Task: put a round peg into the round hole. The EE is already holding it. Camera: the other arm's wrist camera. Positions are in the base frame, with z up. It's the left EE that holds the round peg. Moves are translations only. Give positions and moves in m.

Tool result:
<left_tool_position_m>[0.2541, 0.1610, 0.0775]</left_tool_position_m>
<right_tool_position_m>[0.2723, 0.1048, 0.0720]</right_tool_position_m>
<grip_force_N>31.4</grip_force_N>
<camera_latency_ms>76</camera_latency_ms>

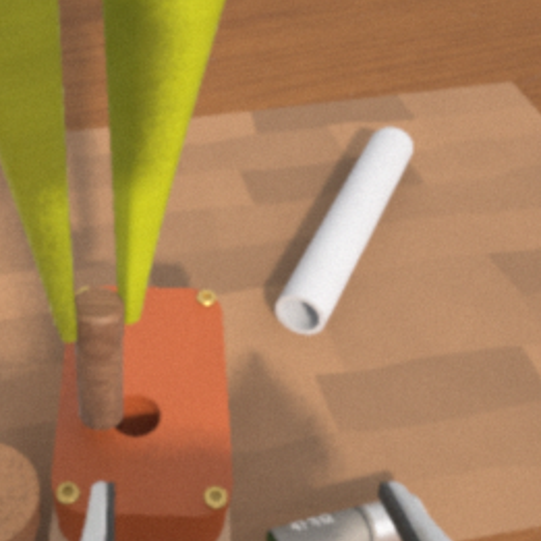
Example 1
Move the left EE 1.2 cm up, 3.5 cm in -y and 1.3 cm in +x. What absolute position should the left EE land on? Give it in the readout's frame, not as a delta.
[0.2671, 0.1260, 0.0895]
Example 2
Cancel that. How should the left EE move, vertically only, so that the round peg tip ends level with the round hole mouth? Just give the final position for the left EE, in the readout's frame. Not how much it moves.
[0.2541, 0.1610, 0.0760]
